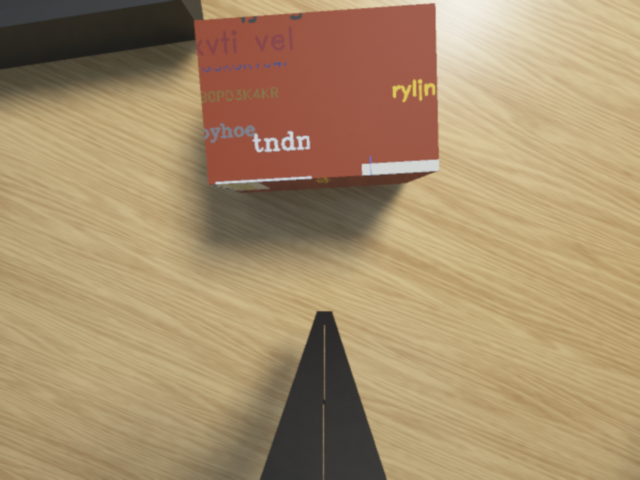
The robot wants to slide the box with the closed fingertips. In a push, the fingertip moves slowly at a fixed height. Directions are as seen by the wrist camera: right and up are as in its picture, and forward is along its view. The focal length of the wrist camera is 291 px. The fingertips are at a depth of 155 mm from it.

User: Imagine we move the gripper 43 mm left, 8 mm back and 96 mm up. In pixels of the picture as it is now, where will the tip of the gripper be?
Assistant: (238, 135)

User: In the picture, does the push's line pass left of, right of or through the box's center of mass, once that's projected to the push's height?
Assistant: Left of it

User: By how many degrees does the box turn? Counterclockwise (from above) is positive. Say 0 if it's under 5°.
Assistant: -27
